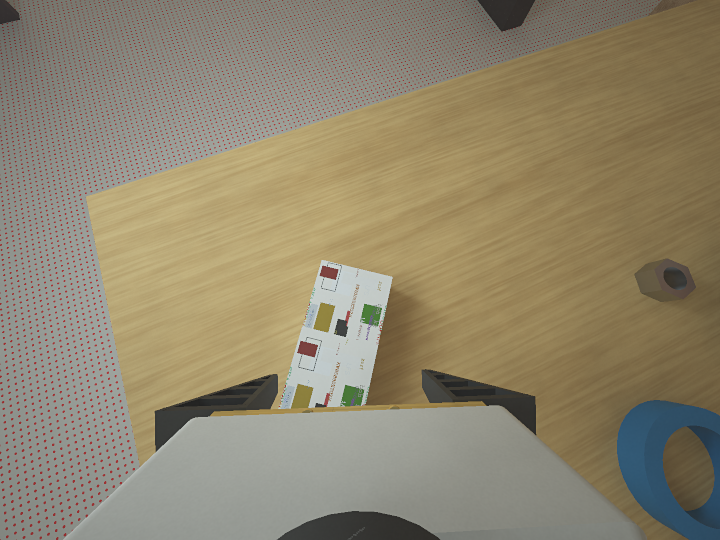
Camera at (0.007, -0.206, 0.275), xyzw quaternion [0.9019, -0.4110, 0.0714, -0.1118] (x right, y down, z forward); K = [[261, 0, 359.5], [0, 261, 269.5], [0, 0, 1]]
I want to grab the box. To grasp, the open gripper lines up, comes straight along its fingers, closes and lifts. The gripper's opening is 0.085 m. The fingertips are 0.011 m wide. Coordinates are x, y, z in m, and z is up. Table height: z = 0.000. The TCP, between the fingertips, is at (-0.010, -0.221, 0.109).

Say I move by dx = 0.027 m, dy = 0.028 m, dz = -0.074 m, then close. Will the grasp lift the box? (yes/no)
yes

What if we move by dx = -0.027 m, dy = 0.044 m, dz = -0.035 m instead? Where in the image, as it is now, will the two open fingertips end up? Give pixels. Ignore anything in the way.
(219, 363) and (338, 359)

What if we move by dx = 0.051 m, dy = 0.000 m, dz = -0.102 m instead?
(341, 325) and (425, 323)

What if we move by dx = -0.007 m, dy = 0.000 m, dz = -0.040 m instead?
(286, 382) and (402, 378)

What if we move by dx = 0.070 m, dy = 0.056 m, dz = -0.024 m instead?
(300, 251) and (410, 250)
